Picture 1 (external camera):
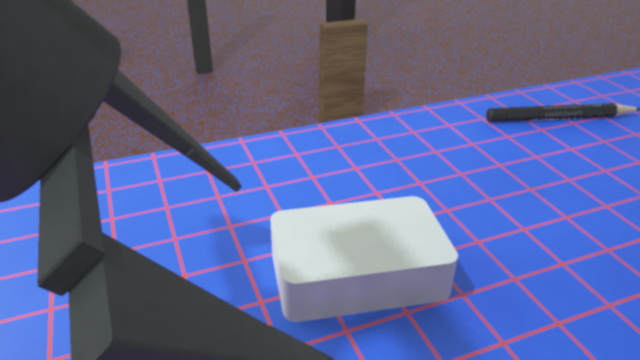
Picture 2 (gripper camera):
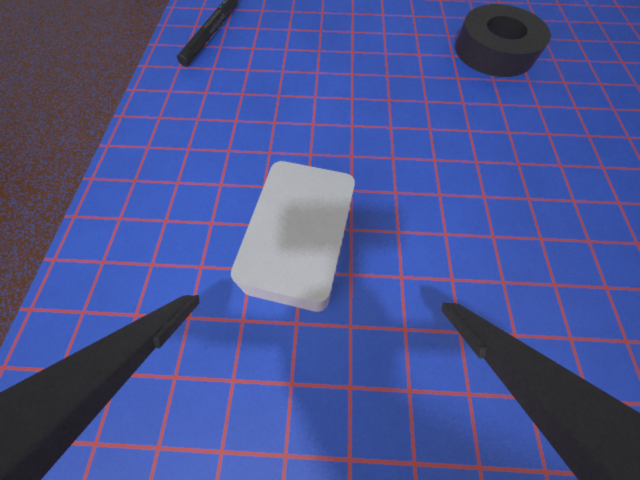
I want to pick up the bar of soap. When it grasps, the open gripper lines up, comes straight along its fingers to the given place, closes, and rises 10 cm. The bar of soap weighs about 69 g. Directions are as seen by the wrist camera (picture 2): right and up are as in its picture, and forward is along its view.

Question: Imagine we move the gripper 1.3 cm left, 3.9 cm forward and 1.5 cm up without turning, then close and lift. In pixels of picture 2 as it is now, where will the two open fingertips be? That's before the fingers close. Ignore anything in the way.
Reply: [206, 257] and [390, 262]

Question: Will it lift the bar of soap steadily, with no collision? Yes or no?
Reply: Yes
